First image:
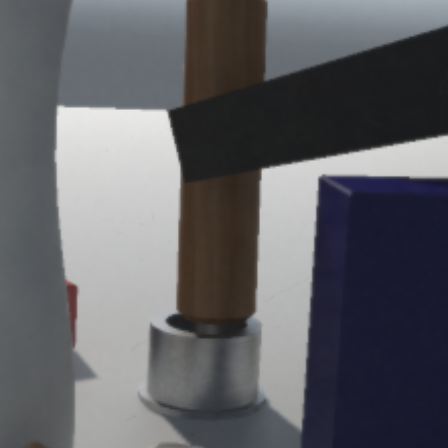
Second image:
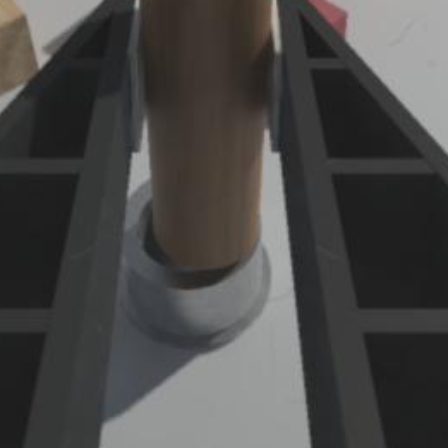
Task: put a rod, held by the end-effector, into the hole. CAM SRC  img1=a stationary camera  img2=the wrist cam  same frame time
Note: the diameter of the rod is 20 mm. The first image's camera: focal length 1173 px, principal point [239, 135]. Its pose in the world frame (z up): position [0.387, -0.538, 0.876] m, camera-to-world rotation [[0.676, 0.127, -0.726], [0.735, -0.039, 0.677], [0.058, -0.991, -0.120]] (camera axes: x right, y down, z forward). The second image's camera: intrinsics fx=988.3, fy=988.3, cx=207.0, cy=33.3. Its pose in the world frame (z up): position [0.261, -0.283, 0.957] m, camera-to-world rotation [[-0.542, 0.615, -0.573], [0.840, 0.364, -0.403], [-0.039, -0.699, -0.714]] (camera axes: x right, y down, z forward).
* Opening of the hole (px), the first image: [206, 322]
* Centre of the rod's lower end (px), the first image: [215, 317]
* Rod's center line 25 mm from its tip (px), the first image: [219, 218]
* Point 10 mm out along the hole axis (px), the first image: [208, 282]
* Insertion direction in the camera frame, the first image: [-0.06, 0.99, 0.12]
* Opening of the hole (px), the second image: [189, 225]
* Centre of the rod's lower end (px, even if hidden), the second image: [206, 230]
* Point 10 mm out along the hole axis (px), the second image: [186, 195]
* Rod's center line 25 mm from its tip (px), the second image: [206, 146]
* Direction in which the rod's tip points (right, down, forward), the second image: [0.00, 0.72, 0.69]
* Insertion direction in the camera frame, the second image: [0.04, 0.70, 0.71]
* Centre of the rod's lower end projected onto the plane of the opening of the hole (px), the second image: [206, 231]
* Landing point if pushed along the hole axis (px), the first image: [215, 319]

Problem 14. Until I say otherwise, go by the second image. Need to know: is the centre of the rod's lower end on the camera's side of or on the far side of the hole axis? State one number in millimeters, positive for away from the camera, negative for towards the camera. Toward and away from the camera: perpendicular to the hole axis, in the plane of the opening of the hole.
-1.8

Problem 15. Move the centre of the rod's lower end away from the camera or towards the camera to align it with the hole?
Away

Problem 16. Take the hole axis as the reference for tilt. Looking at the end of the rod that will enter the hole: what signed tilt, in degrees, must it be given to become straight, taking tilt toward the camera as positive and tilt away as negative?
-2°

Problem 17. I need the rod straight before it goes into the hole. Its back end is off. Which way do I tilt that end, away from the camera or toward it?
Toward the camera.

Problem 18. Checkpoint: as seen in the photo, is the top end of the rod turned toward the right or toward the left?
right

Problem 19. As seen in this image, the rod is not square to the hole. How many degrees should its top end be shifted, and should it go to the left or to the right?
2 degrees, to the left

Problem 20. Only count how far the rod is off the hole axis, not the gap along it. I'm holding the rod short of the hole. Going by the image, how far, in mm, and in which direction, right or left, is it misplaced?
3.1 mm, right

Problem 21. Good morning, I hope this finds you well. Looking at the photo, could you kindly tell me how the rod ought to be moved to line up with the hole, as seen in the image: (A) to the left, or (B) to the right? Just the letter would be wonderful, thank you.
A
